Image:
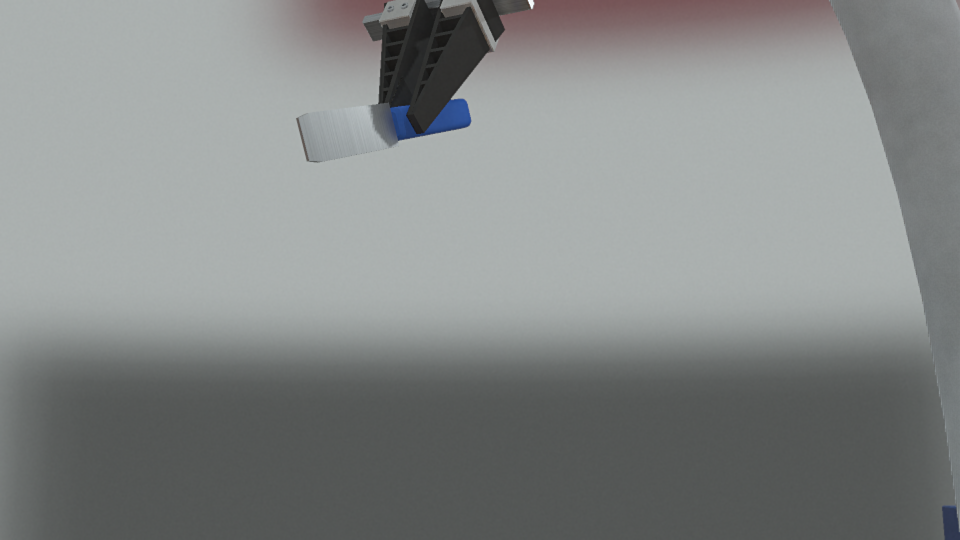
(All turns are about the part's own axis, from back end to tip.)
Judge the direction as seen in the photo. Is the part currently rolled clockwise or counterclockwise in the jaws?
counterclockwise
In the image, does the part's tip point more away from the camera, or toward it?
toward
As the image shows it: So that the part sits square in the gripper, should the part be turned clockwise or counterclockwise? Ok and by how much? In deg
clockwise, 4 degrees
